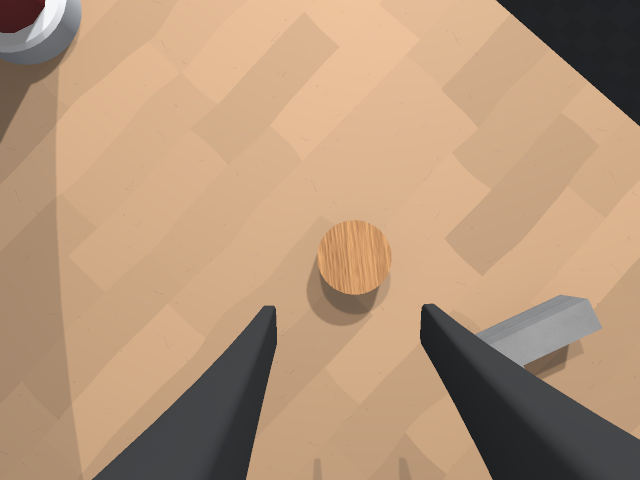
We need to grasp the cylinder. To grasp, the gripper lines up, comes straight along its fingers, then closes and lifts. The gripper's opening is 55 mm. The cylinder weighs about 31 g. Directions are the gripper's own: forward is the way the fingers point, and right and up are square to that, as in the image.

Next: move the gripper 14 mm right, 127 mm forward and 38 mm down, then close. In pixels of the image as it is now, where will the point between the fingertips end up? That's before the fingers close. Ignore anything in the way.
(353, 295)

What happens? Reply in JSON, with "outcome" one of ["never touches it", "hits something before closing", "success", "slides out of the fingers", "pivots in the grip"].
{"outcome": "slides out of the fingers"}

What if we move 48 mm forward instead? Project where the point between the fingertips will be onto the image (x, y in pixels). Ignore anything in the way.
(341, 282)
